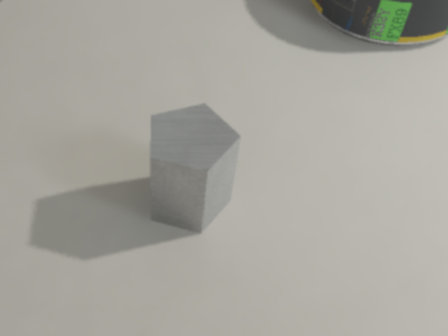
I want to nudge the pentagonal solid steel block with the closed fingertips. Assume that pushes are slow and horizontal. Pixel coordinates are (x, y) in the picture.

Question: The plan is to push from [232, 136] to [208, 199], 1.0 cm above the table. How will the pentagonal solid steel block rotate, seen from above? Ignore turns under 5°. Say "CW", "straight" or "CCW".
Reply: CW

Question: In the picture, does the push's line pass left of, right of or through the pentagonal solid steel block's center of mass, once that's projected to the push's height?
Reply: Right of it

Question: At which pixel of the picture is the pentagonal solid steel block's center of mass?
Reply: [188, 170]

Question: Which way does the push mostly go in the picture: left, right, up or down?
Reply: down
